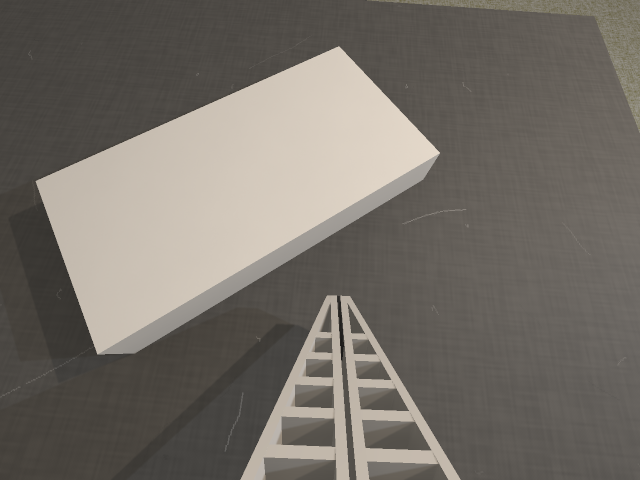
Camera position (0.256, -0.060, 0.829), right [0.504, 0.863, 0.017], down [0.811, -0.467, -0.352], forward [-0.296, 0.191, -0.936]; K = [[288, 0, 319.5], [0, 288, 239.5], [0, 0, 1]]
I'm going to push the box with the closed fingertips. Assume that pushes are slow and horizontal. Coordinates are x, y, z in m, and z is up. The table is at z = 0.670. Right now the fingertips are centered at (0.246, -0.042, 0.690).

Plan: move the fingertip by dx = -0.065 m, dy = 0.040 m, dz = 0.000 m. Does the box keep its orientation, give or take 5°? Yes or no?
No

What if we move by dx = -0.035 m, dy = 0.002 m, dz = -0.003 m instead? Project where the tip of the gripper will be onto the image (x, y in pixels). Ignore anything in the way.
(304, 247)

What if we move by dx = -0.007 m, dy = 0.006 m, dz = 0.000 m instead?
(340, 288)

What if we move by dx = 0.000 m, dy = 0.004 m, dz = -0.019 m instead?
(341, 308)
